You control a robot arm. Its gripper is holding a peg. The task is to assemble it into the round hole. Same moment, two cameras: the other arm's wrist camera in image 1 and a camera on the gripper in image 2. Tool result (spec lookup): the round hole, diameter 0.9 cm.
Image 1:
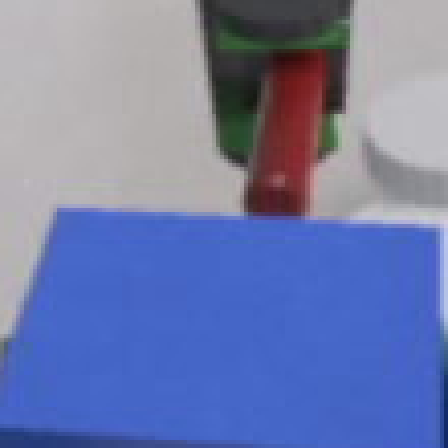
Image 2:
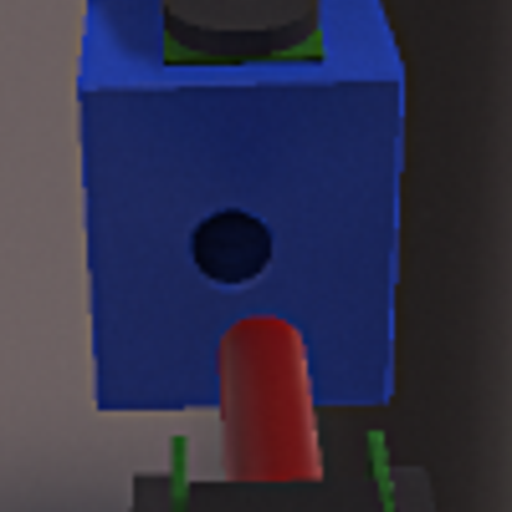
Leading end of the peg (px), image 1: (274,208)
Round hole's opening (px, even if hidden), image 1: (248,348)
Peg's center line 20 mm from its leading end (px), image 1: (286,127)
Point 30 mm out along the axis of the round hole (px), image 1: (270,203)
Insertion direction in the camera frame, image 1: [-0.16, 0.67, -0.73]
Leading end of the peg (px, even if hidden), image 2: (260,349)
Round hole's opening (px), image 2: (232,250)
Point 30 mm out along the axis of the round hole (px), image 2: (242,376)
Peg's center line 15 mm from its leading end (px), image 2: (268,423)
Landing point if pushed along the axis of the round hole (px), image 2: (250,242)
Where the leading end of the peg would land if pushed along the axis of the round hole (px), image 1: (256,335)
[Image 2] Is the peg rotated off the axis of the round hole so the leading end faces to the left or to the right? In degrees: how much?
0°
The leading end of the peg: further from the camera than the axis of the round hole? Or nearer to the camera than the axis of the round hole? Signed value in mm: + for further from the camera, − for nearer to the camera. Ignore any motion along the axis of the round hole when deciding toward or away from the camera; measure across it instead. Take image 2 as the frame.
-0.7
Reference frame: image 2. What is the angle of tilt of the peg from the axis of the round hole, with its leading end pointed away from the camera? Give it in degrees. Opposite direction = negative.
0
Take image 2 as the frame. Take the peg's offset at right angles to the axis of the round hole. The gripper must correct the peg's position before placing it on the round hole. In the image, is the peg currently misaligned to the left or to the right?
To the right
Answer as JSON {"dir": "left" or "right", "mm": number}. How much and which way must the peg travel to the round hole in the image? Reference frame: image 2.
{"dir": "left", "mm": 2.1}
